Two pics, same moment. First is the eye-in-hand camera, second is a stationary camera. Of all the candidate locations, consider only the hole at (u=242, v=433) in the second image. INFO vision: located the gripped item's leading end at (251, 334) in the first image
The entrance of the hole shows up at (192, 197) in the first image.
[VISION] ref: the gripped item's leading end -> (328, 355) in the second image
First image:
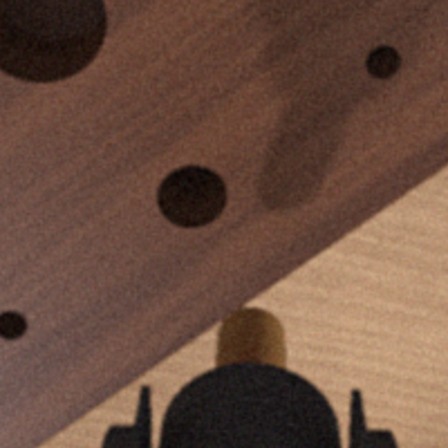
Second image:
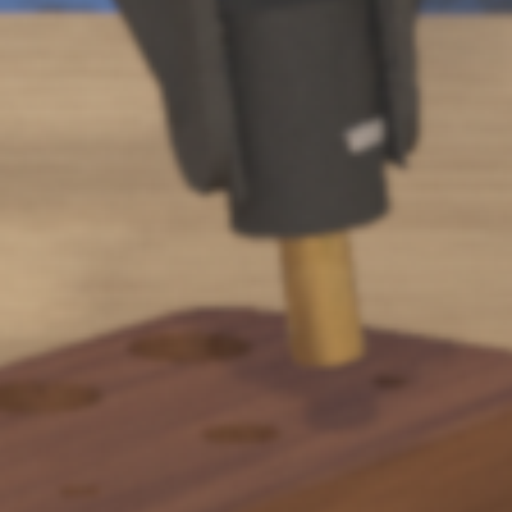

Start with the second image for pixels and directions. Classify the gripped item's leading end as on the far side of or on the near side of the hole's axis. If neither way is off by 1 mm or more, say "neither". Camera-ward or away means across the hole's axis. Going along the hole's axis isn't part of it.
Near side
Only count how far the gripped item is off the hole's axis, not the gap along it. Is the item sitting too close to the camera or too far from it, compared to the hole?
Too close
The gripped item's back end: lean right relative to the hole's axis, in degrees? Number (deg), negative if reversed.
-7
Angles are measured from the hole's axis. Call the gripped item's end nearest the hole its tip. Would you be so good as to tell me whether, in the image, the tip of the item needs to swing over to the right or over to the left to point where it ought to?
It needs to swing 7° over to the left.
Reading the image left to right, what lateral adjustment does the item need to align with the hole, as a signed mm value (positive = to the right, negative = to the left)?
-10.6 mm
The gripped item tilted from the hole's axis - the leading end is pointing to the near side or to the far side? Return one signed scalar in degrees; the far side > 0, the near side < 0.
1
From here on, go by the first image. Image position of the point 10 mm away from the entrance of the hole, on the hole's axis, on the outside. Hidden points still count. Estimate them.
(196, 236)
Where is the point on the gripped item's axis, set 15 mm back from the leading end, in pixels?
(250, 421)
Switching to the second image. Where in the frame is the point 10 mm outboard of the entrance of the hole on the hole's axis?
(242, 356)
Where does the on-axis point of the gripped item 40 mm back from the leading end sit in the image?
(287, 39)
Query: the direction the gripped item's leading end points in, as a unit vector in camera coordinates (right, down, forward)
[0.09, 0.97, 0.24]
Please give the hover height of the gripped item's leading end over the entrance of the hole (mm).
12.7 mm
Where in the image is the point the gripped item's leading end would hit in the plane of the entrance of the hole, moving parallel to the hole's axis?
(328, 455)
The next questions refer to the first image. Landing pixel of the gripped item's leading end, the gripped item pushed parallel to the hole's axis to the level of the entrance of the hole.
(240, 276)
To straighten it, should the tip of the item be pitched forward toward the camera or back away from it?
The tip should be pitched forward toward the camera.
